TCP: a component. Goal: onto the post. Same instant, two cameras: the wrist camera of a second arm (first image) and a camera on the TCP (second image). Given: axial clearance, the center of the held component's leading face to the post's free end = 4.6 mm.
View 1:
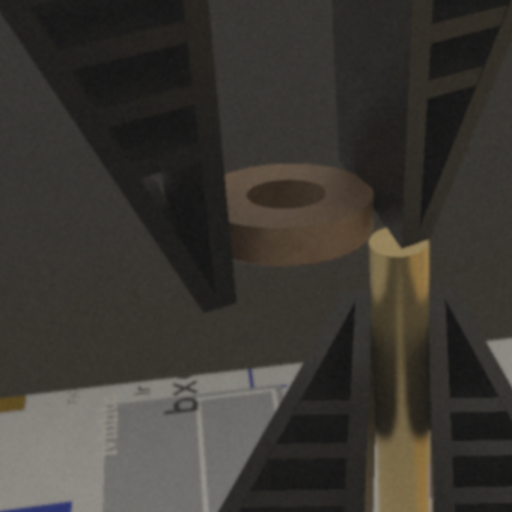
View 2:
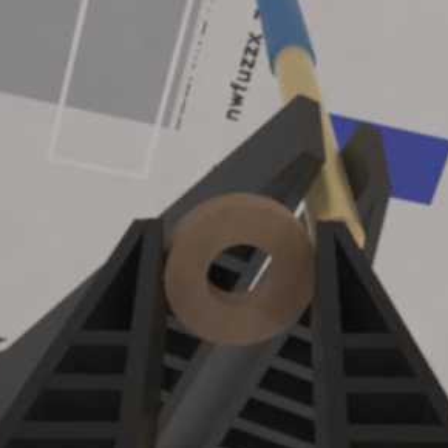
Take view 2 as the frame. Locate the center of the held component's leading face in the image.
(237, 261)
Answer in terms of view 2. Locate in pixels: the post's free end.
(338, 240)
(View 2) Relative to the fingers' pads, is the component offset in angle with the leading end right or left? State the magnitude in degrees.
8° left
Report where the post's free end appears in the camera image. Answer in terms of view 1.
(398, 241)
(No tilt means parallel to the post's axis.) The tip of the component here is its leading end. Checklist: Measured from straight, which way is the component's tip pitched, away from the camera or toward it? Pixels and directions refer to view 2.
The tip is pitched 5° away from the camera.
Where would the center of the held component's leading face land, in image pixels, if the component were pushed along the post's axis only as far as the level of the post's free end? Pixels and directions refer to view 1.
(290, 269)
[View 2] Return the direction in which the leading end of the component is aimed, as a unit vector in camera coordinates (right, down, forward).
[-0.15, -0.31, 0.94]
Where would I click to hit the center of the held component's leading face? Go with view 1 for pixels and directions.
(287, 231)
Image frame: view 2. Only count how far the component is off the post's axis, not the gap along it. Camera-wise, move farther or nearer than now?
Farther
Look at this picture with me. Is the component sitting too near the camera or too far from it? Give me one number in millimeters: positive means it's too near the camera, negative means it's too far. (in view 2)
+2.1 mm
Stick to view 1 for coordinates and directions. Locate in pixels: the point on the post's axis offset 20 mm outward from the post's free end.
(395, 67)
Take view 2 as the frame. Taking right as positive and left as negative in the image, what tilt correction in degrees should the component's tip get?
5°
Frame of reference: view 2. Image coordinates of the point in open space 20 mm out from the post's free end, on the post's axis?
(361, 332)
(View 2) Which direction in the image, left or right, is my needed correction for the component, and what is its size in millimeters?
Right, 12.1 mm
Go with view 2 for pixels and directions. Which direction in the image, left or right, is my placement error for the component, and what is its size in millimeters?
Left, 12.1 mm
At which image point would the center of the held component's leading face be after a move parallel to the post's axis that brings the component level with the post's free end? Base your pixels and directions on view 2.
(235, 242)
